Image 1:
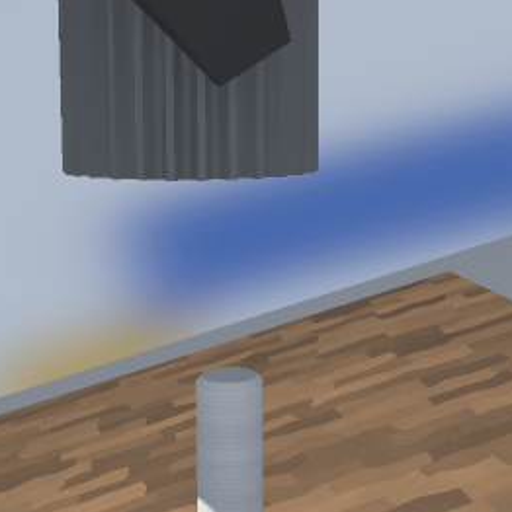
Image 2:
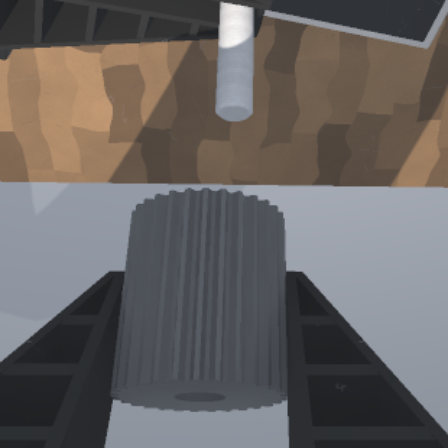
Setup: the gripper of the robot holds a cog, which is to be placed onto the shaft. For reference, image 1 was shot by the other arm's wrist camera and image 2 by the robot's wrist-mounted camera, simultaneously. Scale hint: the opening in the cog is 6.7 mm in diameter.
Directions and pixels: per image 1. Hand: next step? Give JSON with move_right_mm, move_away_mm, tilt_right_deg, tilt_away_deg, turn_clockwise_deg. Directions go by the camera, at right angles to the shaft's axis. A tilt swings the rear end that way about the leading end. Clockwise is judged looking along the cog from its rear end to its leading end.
{"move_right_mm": 3.2, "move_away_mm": 3.9, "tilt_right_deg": 0, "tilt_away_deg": 0, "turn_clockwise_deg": 0}
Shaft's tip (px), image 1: (229, 374)
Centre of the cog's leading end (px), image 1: (192, 170)
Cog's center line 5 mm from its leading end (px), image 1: (191, 114)
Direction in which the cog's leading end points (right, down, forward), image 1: [0.00, 1.00, 0.10]
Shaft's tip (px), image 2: (234, 113)
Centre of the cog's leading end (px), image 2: (208, 219)
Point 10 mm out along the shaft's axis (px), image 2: (232, 167)
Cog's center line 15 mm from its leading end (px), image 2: (203, 327)
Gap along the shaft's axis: 20 mm
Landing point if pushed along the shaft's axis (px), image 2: (213, 102)
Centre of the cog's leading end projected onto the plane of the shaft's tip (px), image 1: (194, 387)
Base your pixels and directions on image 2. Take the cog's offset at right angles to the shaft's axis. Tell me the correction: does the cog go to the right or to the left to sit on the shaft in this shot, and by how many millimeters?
To the right, 3 millimeters
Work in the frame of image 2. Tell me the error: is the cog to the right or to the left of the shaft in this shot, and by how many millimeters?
To the left, 3 millimeters
